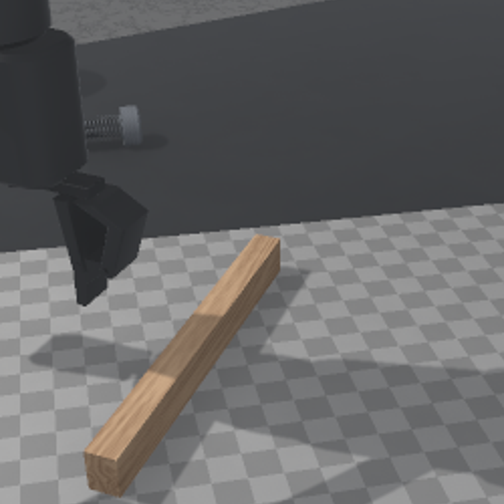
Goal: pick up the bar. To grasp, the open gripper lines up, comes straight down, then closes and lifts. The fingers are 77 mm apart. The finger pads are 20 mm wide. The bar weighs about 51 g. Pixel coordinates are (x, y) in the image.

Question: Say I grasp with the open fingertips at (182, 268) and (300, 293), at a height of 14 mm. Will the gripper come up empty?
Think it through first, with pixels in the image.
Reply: Way in: clear.
The fingers overlap it by 10 mm from their tips.
Width at the pads: 16 mm
Once gripped, the pads press on it head-on.
Weight: about 51 g
Center of mass: (198, 345), 68 mm horizontally from the middle of where it's gripped
The pads can hold that.
Answer: No
